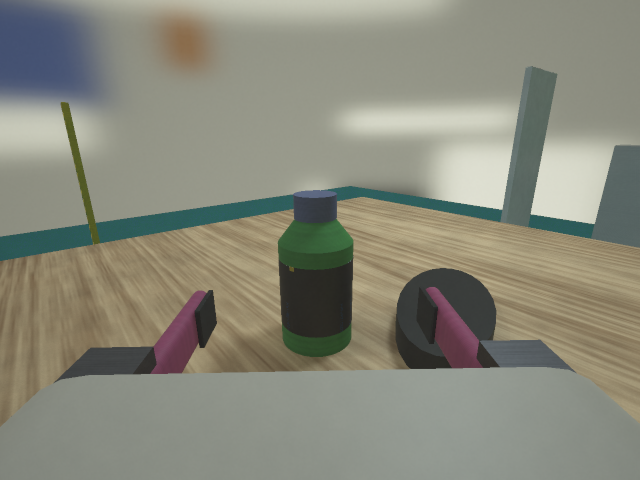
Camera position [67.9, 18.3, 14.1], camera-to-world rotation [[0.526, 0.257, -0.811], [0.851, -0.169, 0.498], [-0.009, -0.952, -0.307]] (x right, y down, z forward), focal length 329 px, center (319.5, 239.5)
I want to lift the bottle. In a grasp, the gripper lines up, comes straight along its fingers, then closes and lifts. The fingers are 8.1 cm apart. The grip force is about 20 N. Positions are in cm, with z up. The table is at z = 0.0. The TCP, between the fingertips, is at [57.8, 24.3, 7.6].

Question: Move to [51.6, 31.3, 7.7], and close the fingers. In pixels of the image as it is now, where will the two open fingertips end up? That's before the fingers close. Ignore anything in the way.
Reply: [296, 236] and [419, 234]

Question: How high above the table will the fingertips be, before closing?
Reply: 7.7 cm

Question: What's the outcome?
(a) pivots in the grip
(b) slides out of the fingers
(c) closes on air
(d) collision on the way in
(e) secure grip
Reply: d
